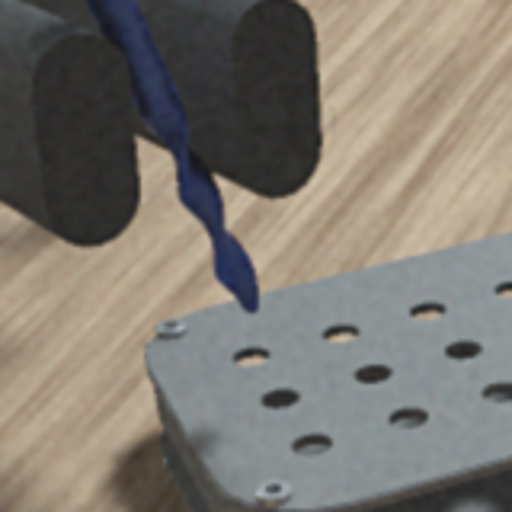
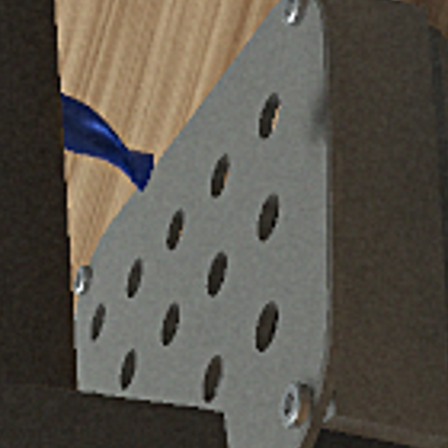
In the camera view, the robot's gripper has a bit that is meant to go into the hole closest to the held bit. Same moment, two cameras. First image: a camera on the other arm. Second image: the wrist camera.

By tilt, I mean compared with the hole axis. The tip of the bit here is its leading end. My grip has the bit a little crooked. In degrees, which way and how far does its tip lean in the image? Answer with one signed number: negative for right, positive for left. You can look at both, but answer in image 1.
-12°

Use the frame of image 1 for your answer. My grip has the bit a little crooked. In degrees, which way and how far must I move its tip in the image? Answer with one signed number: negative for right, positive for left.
12°

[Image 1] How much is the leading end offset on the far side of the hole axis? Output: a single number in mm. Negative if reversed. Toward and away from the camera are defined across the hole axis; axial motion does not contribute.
-0.5

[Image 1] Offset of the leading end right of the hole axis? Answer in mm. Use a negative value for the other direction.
-2.2

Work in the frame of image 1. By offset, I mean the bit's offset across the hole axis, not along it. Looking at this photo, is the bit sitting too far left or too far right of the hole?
It's sitting too far left.

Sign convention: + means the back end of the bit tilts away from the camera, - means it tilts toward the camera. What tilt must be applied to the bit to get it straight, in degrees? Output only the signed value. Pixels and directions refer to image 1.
+13

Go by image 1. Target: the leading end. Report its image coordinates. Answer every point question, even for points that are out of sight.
(248, 302)

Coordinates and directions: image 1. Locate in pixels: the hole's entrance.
(280, 398)

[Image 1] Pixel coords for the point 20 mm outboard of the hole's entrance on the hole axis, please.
(260, 257)

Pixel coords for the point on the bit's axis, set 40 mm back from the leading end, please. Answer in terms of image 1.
(127, 36)

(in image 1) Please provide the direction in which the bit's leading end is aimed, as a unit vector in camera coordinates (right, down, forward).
[0.24, 0.68, 0.70]

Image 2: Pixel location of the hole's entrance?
(268, 217)

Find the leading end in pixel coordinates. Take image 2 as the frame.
(146, 172)

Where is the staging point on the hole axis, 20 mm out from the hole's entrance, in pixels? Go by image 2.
(84, 169)

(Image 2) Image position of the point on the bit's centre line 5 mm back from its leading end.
(106, 147)

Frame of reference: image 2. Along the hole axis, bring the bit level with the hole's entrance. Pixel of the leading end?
(277, 207)

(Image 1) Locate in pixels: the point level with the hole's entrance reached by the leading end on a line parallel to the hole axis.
(263, 402)

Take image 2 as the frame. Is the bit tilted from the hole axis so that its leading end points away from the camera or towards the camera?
away

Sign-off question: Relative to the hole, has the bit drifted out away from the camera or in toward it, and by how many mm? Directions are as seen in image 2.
In toward the camera, 1.8 mm

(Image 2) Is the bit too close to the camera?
Yes.

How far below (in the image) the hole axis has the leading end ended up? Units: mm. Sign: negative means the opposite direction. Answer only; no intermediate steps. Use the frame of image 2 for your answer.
-1.3

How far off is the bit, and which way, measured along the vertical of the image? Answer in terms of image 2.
1.3 mm toward the top

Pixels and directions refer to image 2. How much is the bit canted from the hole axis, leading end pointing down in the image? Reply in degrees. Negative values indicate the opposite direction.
16

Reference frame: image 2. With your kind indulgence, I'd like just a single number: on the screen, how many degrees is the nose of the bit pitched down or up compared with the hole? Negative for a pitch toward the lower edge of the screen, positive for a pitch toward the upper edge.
-16°
